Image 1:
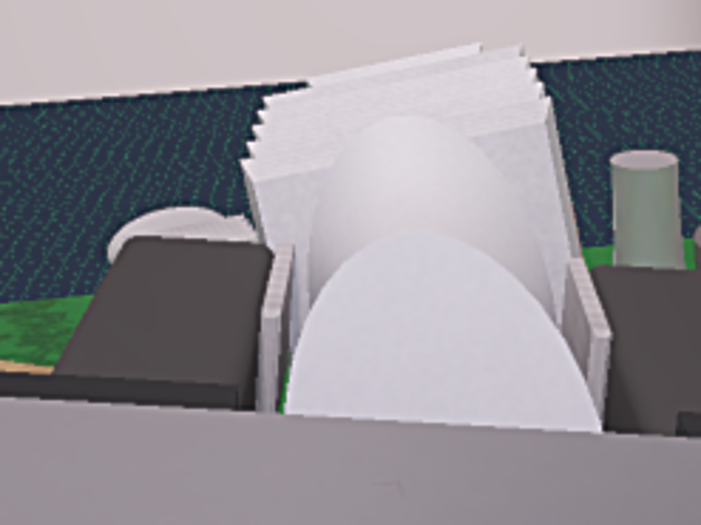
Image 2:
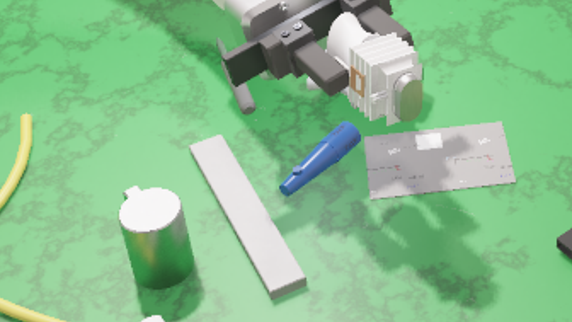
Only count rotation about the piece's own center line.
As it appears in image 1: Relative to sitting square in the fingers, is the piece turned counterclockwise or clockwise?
Counterclockwise
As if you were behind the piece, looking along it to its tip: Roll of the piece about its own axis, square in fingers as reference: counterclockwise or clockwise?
Counterclockwise
